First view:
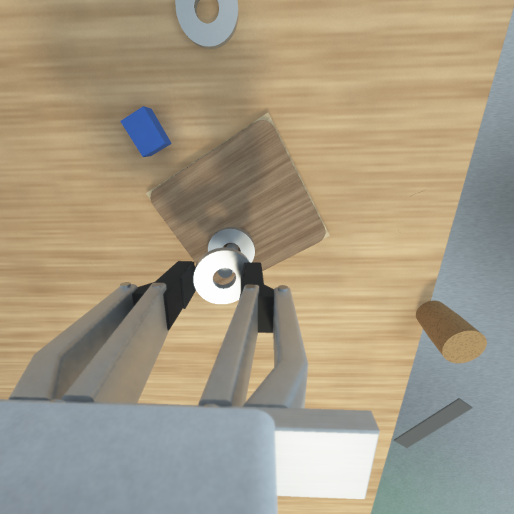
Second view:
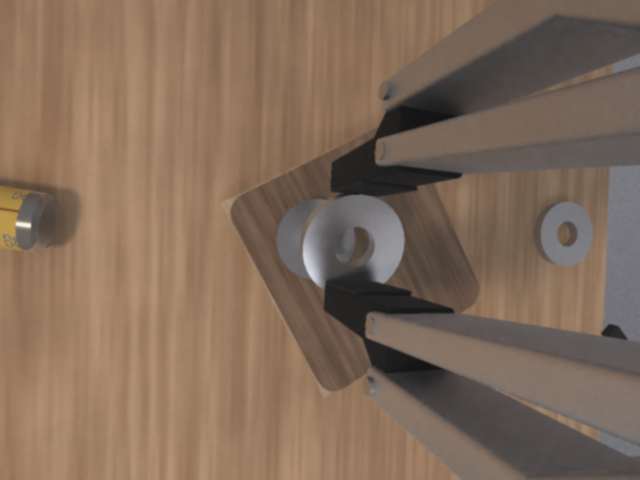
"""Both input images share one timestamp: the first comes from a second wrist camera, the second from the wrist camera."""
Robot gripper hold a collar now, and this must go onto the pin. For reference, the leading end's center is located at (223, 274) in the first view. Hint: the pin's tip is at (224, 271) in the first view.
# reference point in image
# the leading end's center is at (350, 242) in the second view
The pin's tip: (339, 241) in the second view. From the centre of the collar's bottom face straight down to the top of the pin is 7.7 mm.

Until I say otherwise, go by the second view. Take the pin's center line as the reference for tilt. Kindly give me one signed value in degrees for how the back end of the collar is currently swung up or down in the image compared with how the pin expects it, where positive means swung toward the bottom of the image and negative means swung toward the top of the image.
+15°
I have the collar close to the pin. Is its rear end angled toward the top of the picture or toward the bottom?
Bottom
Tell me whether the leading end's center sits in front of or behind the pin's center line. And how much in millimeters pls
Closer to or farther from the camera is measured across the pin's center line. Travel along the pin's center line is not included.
Behind, 1.6 mm
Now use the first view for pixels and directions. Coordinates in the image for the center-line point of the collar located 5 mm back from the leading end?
(224, 278)
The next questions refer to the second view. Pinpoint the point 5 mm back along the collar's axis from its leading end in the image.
(354, 246)
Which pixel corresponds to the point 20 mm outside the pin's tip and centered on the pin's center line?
(357, 242)
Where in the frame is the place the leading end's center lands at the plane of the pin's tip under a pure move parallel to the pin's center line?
(343, 242)
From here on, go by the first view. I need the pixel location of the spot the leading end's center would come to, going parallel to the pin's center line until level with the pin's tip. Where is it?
(225, 269)
